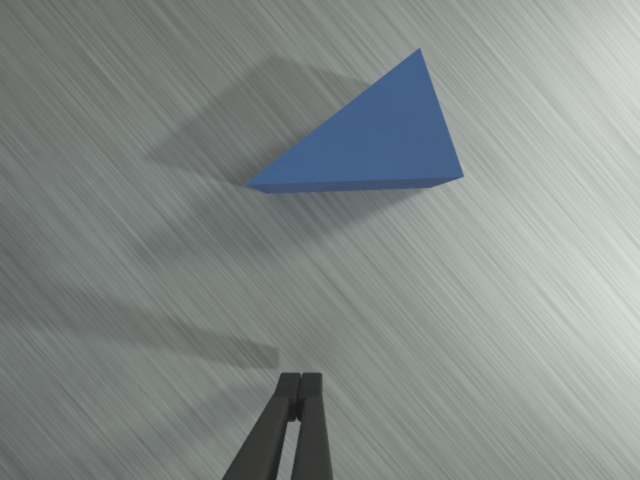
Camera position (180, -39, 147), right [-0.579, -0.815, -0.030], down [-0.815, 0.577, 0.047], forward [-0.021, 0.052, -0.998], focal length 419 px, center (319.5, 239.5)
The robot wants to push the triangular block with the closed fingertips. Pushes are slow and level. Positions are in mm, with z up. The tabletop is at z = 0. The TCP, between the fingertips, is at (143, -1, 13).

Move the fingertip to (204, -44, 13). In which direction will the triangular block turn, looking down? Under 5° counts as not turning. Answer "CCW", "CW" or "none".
CW

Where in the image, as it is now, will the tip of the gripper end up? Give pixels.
(301, 150)

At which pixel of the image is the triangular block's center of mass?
(369, 149)
